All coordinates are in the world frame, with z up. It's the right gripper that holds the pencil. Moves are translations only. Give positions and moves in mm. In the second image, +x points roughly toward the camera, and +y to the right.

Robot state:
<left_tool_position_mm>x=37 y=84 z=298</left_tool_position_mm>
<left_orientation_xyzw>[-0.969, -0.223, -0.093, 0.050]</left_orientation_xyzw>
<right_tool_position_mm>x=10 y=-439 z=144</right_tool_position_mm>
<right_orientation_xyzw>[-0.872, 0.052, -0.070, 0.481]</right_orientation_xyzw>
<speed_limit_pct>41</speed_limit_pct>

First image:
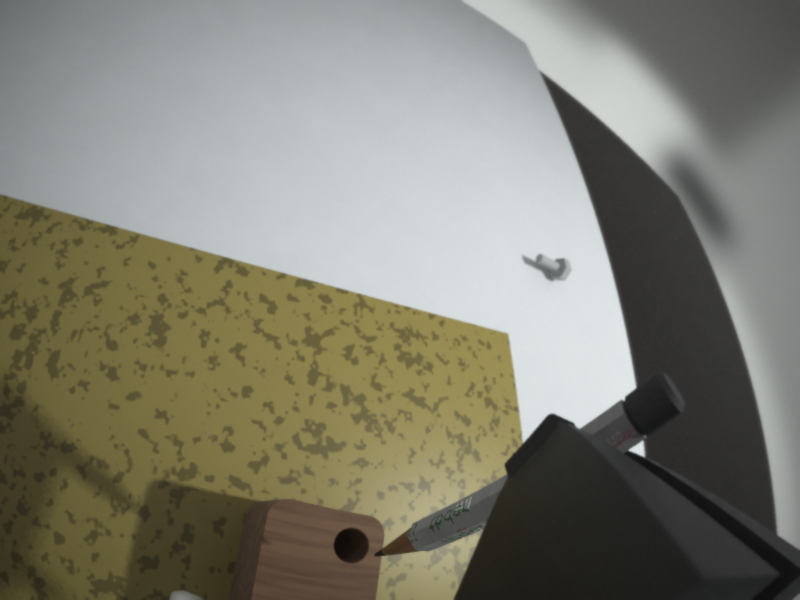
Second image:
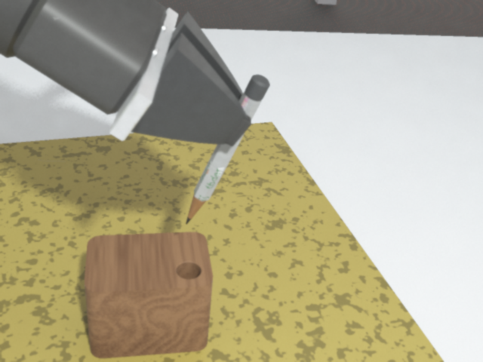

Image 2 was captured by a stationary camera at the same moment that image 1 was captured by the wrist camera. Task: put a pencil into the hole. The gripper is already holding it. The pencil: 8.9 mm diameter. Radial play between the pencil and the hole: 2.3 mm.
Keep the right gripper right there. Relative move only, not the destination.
x=0 y=0 z=0
